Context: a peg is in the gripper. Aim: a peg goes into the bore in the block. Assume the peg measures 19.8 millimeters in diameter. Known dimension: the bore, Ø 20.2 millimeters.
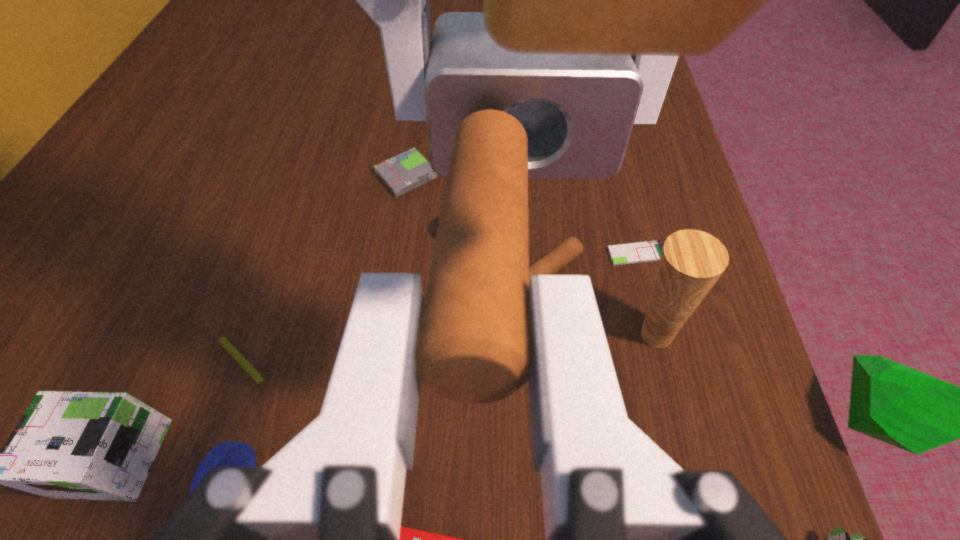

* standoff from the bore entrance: 6.8 mm
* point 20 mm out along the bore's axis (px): (538, 178)
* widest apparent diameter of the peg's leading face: 58 px
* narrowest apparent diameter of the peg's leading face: 50 px
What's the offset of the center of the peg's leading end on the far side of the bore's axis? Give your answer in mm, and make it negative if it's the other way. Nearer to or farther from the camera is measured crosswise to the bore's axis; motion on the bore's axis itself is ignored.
-4.5
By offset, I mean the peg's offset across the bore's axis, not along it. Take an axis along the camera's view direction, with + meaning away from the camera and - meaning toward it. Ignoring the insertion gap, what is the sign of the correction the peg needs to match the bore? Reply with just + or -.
+
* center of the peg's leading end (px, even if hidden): (491, 139)
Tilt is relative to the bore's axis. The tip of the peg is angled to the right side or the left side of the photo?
It is angled to the right side.
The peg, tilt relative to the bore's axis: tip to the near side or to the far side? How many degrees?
1 degree to the far side
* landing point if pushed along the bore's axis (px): (490, 125)
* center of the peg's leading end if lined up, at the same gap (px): (534, 149)
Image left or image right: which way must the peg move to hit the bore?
Image right
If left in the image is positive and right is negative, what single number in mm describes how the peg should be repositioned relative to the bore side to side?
-11.7 mm
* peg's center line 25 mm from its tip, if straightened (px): (492, 197)
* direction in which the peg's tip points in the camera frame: [0.06, -0.73, 0.68]
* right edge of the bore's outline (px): (568, 131)
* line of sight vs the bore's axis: 33 degrees
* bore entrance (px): (532, 135)
